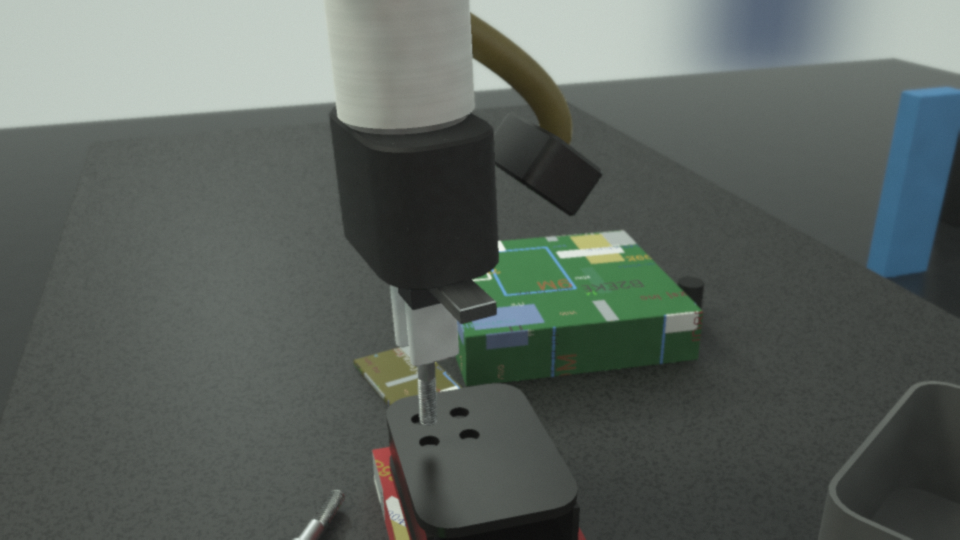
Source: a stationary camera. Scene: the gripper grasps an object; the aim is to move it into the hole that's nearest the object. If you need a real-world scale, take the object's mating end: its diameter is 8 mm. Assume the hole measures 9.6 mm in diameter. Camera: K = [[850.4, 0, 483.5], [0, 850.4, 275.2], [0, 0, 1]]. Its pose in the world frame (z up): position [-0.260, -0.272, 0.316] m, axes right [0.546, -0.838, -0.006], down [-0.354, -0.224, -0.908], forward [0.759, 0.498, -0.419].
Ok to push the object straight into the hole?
Yes. It's lined up and straight, so push it straight in.

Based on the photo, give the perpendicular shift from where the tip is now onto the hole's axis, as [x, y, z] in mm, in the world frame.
[0.0, 0.0, 0.0]

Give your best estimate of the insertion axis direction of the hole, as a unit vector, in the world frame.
[0.00, 0.00, -1.00]

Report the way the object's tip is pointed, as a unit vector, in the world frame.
[0.00, 0.00, -1.00]

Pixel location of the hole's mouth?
(429, 441)

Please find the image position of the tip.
(428, 420)

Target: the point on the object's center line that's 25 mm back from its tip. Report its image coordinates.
(426, 373)

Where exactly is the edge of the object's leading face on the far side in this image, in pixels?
(428, 416)

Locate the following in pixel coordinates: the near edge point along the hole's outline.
(429, 448)

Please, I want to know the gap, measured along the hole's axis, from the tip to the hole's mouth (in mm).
11 mm

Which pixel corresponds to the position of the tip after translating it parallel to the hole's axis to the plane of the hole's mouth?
(429, 441)
